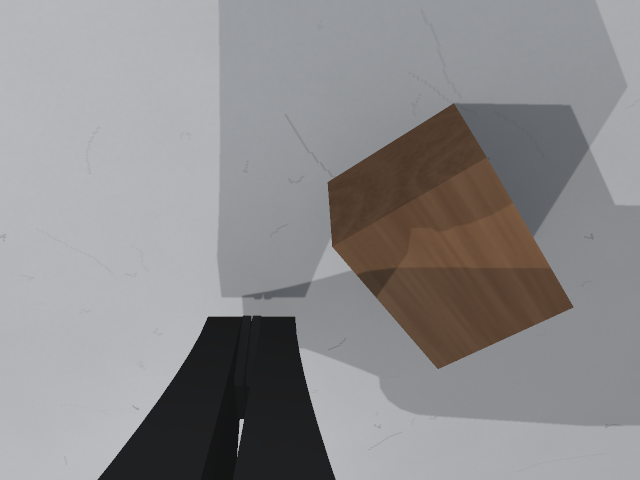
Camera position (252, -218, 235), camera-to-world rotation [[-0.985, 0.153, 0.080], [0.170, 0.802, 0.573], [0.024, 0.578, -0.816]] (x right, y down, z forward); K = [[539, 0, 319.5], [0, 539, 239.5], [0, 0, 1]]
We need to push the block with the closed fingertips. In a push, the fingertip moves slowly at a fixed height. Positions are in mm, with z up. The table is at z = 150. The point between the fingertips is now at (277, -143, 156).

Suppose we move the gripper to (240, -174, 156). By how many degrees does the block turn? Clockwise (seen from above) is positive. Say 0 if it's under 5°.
39
